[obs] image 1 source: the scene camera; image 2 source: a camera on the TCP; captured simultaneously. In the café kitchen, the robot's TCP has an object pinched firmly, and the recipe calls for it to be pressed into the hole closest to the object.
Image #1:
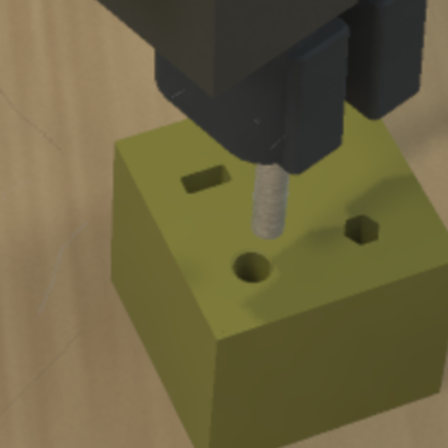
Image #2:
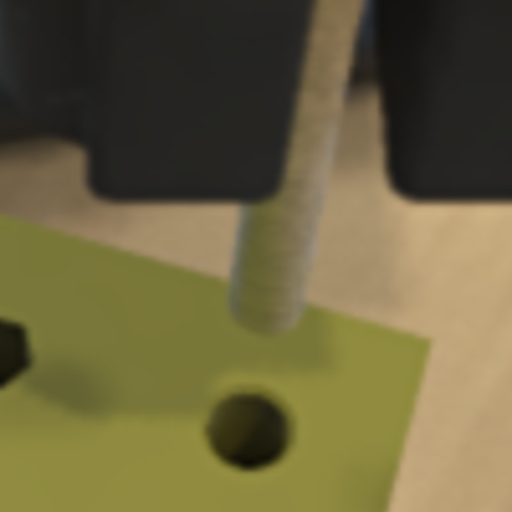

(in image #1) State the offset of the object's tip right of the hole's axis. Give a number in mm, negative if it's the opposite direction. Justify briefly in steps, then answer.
Leading end at (267, 228), hole at (252, 265)
Gap along the axis ≈ 10.8 mm
Pushed straight in, it lands at (262, 278)
Its miss has a component of 11.7 px right
Scale that way ≈ 7.67 px/mm
Offset = 11.7 / 7.67 = 1.5 mm
Answer: +1.5
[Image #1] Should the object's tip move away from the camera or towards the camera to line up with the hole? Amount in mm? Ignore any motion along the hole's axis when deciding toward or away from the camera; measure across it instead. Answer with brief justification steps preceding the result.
Image #1: leading end at (267, 228), hole at (252, 265)
Image #2: leading end at (265, 304), hole at (248, 428)
Let g be the gap along the axis, d the offset away from image #1's camera, and s the offset to the right in image #1
s ≈ 1.5 mm
In image #1 it looks 4.9 mm out along the axis: 0.59 g + 0.81 d = 4.9
In image #2 it looks 6.8 mm out along the axis: 0.43 g - 0.74 d + 0.52 s = 6.8
Solving: g = 10.8 mm, d = -1.8 mm
Answer: Away, 1.8 mm
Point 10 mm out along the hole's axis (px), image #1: (256, 219)
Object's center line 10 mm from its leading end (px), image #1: (272, 180)
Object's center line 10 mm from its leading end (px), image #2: (279, 213)
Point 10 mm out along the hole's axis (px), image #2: (261, 350)
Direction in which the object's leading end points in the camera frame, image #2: [0.00, 0.58, 0.81]
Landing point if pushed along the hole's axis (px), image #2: (251, 391)
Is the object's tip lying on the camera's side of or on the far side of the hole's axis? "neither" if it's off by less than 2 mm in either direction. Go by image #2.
Far side
